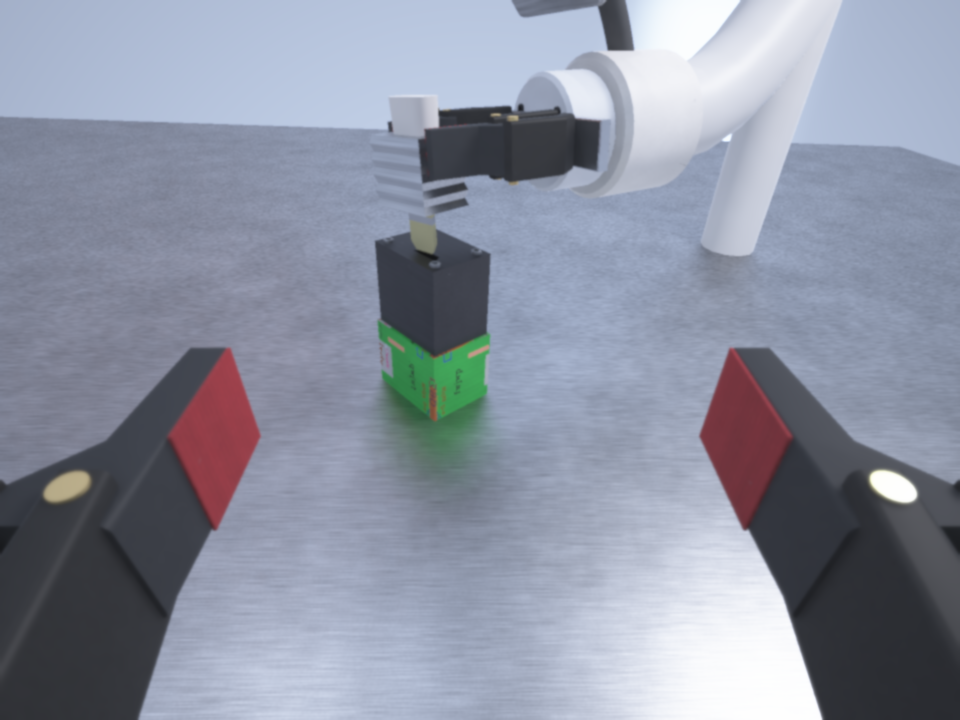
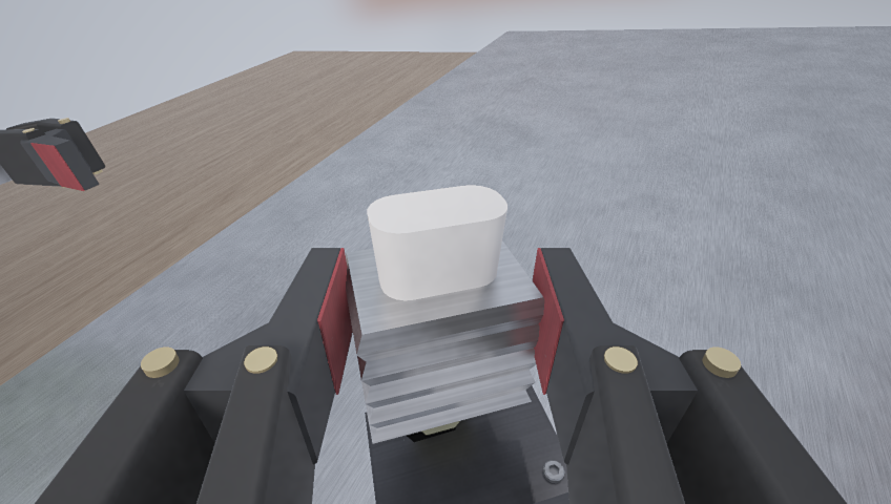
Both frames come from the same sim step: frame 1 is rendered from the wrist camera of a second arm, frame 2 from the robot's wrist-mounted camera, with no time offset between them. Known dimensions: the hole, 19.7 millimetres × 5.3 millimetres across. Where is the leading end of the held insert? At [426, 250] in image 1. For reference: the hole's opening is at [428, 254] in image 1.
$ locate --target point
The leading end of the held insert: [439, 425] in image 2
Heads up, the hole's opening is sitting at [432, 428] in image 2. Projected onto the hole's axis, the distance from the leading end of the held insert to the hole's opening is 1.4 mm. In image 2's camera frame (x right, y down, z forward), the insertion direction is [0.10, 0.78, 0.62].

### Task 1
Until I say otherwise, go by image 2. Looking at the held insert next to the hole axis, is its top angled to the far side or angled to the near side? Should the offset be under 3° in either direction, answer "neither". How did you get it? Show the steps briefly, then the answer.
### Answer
Lower end at [439, 425]
50 mm back along its center line: [438, 299]
If it were straight, that would be at [415, 305]
The difference has a component of 2.0 px to the far side
At about 3.15 px/mm, that's 2.0 / 3.15 = 0.6 mm
Its top leans asin(0.6 / 50) = 1° that way, so its lower end points to the near side
So: neither
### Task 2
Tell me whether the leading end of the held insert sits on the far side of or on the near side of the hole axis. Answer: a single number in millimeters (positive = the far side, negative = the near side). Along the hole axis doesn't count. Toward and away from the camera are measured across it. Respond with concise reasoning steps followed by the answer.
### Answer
Image 2: lower end at [439, 425], hole at [432, 428]
Image 1: lower end at [426, 250], hole at [428, 254]
Let g be the gap along the axis, d the offset away from image 2's camera, and s the offset to the right in image 2
s ≈ 2.0 mm
In image 2 it looks 0.2 mm out along the axis: 0.5 g + 0.86 d - 0.01 s = 0.2
In image 1 it looks 2.1 mm out along the axis: 0.92 g - 0.22 d + 0.32 s = 2.1
Solving: g = 1.4 mm, d = -0.6 mm
So: -0.6
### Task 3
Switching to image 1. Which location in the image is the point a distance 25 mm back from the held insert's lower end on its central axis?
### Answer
[422, 202]
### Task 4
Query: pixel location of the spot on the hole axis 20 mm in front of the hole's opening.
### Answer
[427, 217]
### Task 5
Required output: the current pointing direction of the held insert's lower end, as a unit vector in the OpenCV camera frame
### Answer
[0.04, 0.87, 0.49]
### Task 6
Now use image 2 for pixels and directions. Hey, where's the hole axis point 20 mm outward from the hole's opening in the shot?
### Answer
[424, 388]
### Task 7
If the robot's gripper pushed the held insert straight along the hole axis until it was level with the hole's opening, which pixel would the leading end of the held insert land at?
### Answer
[439, 428]
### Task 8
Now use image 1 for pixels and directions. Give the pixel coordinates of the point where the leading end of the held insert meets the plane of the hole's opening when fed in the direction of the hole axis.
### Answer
[426, 253]
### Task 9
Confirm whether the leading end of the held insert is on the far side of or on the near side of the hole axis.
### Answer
Far side
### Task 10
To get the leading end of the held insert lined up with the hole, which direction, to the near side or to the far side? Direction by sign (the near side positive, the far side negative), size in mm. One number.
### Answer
+2.0
